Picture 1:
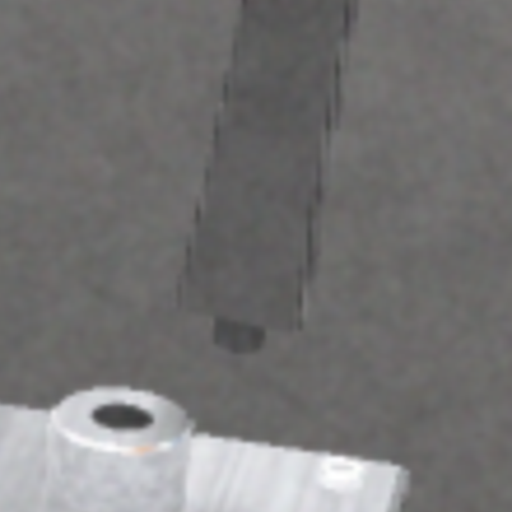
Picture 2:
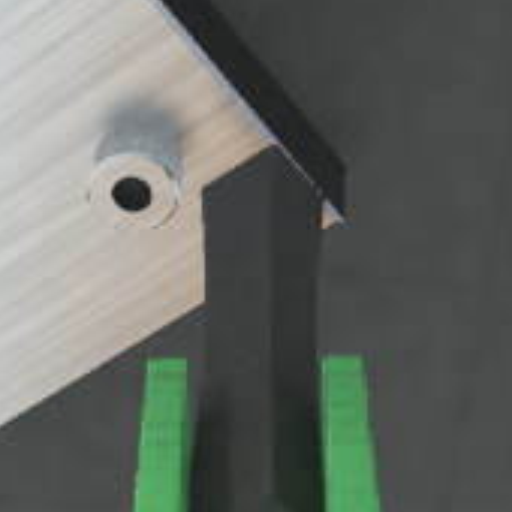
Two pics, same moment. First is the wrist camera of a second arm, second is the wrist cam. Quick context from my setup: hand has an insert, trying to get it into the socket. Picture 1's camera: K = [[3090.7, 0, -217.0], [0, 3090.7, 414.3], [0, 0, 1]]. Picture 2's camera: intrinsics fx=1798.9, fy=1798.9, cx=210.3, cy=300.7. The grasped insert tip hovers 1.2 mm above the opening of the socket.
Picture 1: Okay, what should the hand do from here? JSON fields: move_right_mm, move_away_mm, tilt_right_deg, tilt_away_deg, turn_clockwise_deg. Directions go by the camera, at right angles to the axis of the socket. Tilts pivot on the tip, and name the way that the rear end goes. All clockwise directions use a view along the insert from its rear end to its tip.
{"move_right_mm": -9.1, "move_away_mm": -14.9, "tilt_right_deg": -4, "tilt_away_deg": 1, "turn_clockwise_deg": 0}
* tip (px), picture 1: [236, 342]
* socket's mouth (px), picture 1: [122, 417]
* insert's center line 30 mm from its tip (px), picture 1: [297, 21]
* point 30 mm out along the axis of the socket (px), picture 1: [151, 79]
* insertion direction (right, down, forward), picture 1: [-0.03, 0.90, 0.44]
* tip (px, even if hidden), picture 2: [263, 175]
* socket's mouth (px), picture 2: [132, 194]
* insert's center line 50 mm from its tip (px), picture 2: [258, 440]
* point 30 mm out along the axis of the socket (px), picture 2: [102, 326]
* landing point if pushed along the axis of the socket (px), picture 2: [263, 170]
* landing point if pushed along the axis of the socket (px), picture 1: [235, 354]
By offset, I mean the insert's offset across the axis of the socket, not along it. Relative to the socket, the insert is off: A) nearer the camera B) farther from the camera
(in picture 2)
A
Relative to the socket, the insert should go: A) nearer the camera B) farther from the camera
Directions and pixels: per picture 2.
B
